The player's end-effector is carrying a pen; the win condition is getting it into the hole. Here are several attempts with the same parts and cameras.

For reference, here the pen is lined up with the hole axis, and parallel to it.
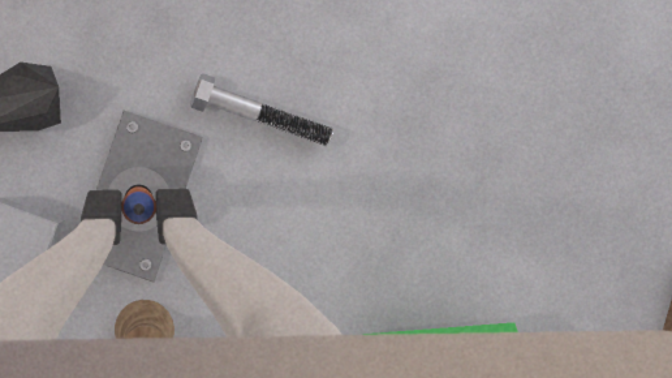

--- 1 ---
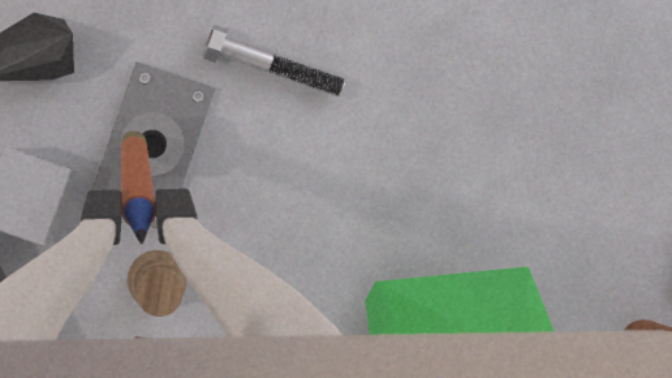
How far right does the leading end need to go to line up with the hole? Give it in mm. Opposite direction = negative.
6.7
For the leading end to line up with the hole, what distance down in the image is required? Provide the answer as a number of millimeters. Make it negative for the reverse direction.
0.3
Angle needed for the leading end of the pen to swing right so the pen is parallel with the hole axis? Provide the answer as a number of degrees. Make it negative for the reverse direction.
2
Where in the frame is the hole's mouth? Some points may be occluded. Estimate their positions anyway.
(152, 143)
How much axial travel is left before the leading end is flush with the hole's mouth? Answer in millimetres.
Hard to tell from nearly end-on: probably 1 to 26 mm. A look from the side would settle it.

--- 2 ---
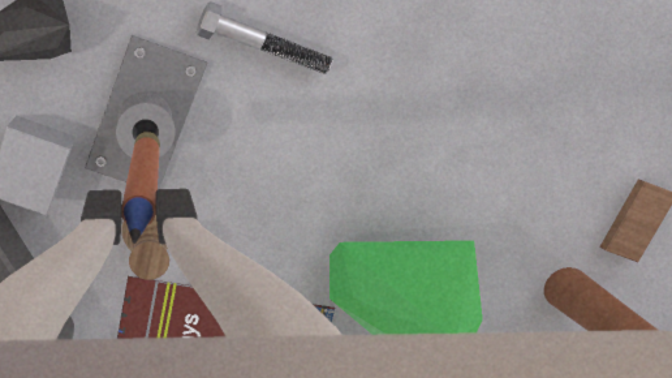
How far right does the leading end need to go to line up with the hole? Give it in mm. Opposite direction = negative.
-0.4
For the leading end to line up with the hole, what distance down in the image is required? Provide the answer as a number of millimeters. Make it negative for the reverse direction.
1.5
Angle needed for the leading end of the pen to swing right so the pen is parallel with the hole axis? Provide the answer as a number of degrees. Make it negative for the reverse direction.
-3
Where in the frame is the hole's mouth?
(145, 132)
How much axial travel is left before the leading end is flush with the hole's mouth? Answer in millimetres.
Hard to tell from nearly end-on: probably 19 to 45 mm. A look from the side would settle it.

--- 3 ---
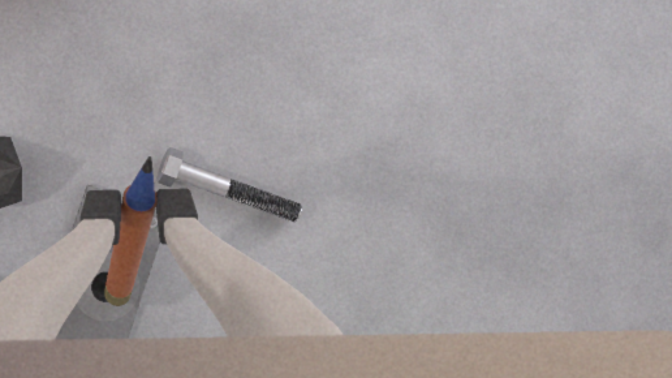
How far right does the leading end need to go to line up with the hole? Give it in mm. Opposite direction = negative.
-3.6
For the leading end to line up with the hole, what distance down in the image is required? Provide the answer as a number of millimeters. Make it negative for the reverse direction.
-2.2
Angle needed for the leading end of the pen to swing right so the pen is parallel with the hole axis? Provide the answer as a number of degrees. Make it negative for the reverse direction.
1
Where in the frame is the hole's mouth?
(106, 286)
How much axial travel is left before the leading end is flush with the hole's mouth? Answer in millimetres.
Hard to tell from nearly end-on: probably 0 to 22 mm. A look from the side would settle it.

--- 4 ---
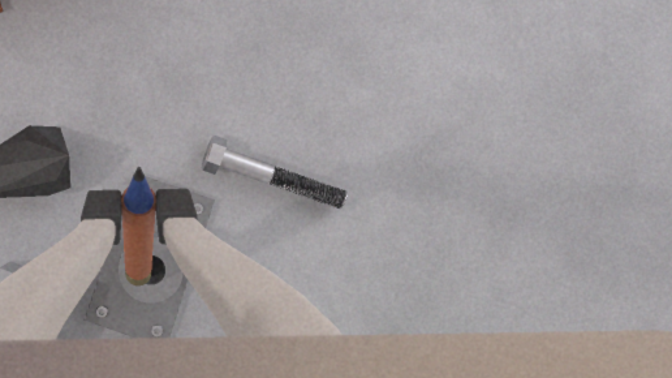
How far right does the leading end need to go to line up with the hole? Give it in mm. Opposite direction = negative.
4.4
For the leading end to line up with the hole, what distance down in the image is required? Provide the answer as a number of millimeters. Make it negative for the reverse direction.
-0.6
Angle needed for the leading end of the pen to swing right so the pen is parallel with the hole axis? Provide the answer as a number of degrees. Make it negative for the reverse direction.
0
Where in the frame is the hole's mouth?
(150, 270)
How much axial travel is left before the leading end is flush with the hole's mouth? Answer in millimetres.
Hard to tell from nearly end-on: probably 1 to 26 mm. A look from the side would settle it.

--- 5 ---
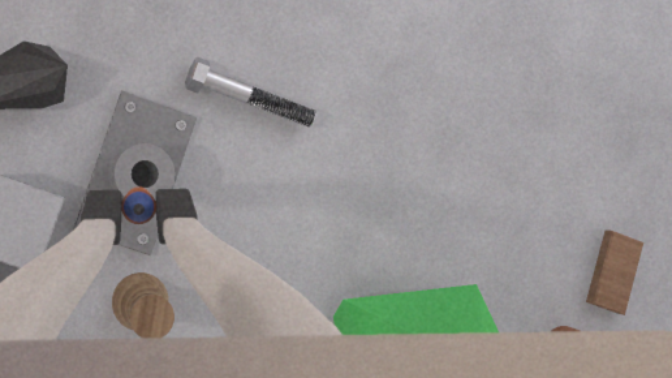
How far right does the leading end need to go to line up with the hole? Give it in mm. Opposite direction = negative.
4.0
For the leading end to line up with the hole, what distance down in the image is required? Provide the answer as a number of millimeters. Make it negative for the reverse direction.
-8.9
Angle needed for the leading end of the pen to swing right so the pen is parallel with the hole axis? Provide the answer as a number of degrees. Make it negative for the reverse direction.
-8
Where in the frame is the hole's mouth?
(144, 174)
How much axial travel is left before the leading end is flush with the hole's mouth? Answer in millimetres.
Hard to tell from nearly end-on: probably 8 to 34 mm. A look from the side would settle it.
